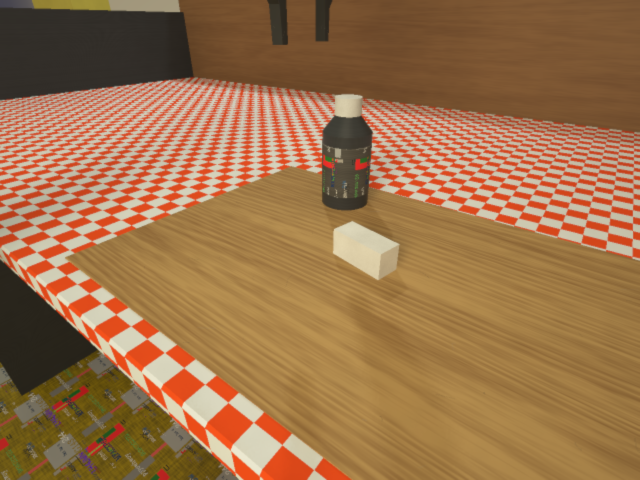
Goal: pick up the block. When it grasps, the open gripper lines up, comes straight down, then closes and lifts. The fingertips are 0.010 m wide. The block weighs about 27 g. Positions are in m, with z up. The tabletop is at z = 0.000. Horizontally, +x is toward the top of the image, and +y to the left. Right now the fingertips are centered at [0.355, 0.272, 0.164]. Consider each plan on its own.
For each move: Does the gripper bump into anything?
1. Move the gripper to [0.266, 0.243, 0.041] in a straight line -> No.
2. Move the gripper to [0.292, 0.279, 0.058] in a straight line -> No.
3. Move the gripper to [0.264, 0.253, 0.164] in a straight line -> No.
